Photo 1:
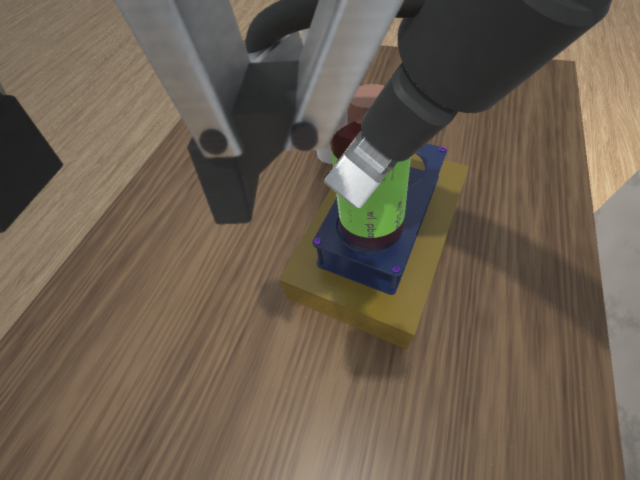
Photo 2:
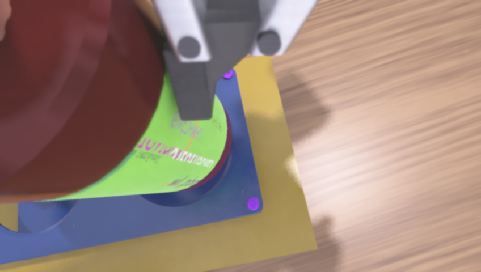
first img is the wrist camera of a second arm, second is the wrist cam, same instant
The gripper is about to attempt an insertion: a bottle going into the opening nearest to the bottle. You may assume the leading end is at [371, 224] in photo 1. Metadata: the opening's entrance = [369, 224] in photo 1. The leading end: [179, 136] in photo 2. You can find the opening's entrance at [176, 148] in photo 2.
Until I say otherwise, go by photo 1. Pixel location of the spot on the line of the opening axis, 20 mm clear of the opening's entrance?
[369, 212]
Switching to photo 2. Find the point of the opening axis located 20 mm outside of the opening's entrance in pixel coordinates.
[165, 140]
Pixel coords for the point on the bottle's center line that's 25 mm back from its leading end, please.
[162, 128]
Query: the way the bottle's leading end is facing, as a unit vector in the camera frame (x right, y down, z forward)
[0.13, 0.16, 0.98]
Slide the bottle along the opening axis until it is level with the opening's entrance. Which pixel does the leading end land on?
[184, 140]
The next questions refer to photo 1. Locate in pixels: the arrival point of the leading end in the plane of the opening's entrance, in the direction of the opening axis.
[371, 229]
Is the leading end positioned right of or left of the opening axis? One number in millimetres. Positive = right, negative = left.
2.4
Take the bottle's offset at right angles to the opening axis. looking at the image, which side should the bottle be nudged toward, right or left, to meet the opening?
left
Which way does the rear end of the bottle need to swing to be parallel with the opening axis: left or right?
Right
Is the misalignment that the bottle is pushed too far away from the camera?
No
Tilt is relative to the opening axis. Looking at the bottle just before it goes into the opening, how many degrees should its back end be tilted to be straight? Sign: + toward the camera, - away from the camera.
+6°
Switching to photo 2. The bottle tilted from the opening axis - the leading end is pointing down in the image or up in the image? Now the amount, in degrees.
Up, 6 deg
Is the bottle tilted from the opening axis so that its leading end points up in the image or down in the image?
Up
